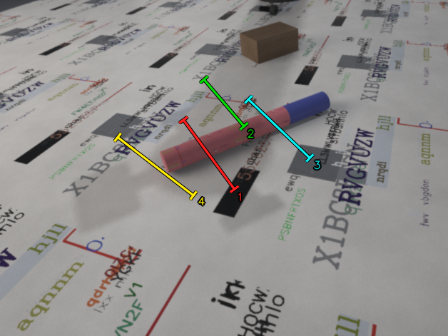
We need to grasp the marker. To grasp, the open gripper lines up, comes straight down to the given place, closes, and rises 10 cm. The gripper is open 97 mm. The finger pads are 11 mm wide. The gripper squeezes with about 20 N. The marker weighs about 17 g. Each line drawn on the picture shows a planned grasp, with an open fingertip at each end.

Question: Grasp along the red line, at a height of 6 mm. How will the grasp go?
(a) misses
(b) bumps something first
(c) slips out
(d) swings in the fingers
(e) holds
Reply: e
